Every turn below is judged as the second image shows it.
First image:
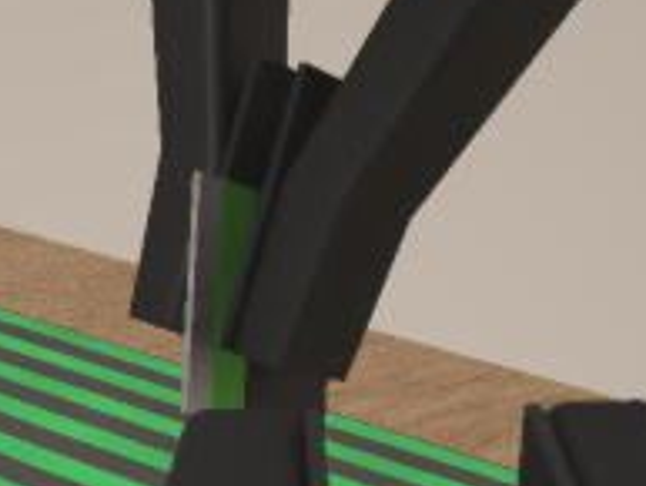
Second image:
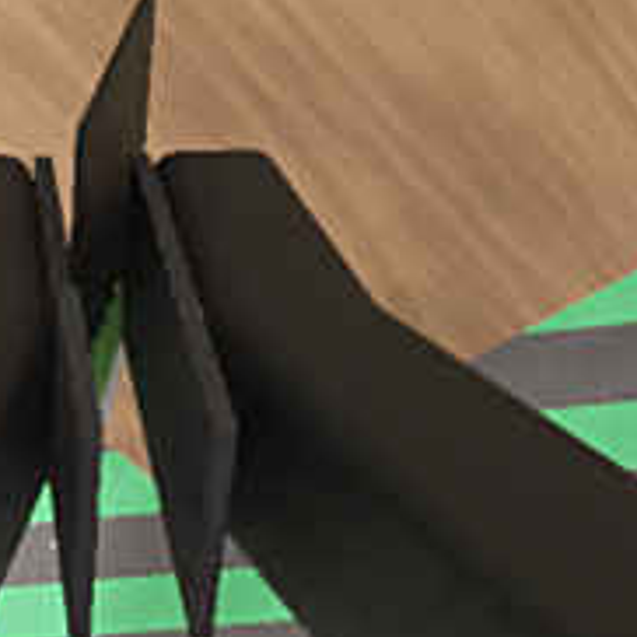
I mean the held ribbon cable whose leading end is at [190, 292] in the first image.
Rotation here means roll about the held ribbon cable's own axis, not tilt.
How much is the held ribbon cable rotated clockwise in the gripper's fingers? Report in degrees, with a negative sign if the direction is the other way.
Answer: 16.3

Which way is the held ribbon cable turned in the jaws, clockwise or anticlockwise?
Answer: clockwise
